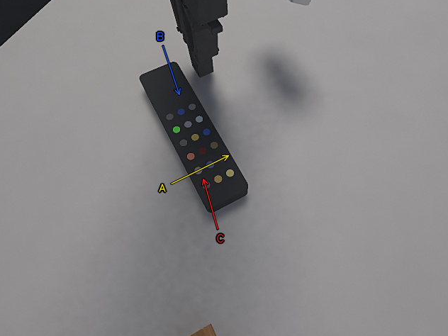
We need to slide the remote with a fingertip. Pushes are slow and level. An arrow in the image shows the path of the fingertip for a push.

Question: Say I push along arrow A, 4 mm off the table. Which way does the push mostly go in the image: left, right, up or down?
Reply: right

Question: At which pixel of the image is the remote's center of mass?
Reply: (191, 132)

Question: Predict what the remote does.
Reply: It slides, and turns counterclockwise by about 30° (seen from above).
